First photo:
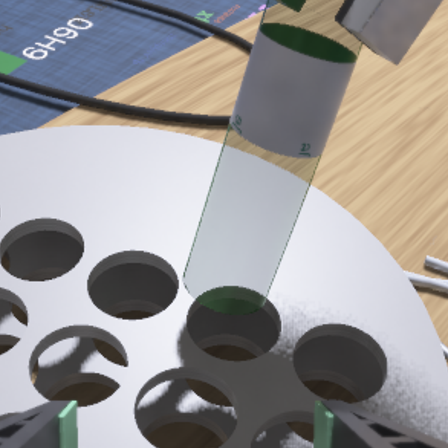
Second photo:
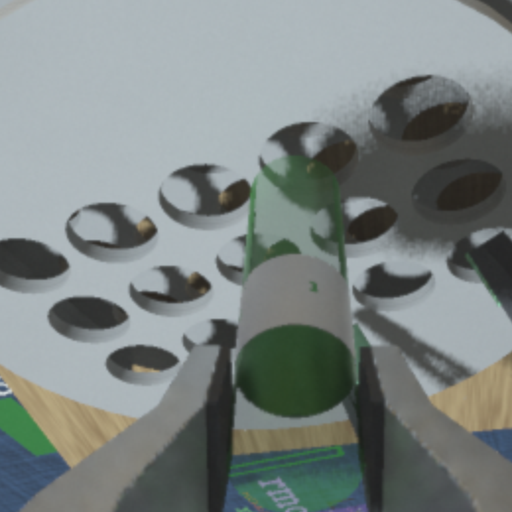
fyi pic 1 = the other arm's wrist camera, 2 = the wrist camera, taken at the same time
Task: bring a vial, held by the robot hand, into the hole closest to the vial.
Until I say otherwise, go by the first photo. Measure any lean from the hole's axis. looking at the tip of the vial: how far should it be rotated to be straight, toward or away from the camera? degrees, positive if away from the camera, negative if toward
+14°
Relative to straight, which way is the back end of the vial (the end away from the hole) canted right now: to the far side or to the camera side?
Far side
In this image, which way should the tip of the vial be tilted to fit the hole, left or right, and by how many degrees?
Right, 10 degrees
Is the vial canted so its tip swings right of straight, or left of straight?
Left
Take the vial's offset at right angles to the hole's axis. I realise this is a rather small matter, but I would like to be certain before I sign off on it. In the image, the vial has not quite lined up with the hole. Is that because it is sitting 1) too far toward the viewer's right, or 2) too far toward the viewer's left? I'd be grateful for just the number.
2
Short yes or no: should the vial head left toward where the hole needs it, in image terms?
No
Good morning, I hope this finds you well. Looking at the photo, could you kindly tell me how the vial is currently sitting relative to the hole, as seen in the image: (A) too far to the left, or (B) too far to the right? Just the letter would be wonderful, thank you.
A
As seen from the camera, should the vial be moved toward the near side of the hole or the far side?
near
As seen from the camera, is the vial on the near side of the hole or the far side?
far
